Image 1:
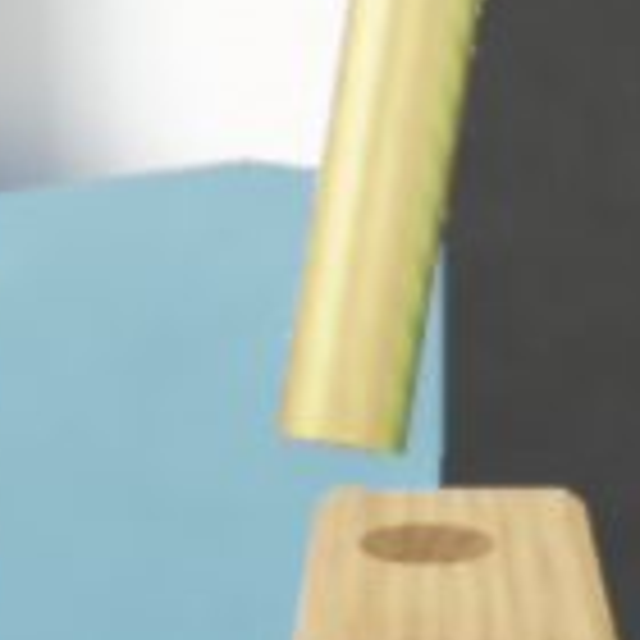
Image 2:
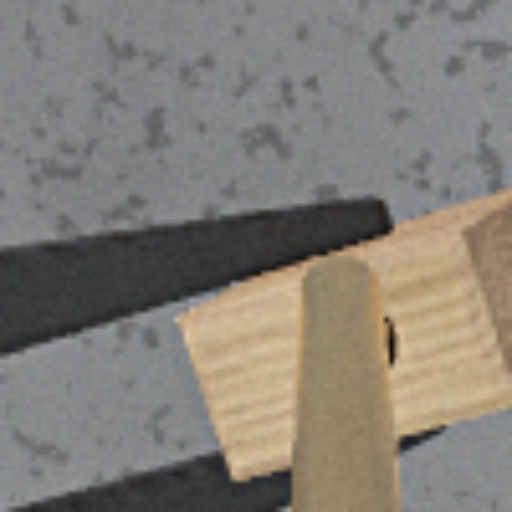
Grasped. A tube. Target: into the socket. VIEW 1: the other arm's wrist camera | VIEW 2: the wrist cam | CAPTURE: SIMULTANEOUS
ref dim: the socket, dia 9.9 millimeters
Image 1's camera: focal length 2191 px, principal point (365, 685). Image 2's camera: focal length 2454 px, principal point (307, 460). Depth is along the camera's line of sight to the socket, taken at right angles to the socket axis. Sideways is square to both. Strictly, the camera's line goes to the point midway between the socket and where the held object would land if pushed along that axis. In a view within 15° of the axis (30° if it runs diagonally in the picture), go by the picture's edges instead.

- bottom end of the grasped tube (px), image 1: (340, 444)
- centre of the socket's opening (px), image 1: (426, 543)
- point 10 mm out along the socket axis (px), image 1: (427, 405)
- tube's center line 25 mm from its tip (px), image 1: (398, 89)
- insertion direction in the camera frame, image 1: [0.00, 0.93, 0.36]
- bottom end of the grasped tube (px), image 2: (340, 295)
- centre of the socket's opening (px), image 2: (355, 342)
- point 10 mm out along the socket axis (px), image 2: (327, 360)
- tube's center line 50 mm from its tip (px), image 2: (344, 431)
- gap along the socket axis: 6.5 mm
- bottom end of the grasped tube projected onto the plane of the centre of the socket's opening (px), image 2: (358, 285)
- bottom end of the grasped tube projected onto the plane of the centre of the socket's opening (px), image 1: (341, 532)

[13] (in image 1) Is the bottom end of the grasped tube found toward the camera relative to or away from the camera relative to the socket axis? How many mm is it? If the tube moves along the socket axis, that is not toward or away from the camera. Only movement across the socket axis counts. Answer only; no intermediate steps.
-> away, 2.6 mm

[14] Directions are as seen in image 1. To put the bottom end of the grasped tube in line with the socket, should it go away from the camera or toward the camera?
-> toward

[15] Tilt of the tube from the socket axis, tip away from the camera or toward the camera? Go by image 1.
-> toward

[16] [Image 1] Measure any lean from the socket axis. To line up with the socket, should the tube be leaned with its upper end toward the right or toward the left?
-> Its upper end should be leaned toward the left.

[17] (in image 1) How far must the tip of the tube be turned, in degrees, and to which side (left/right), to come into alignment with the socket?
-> 9 degrees, right
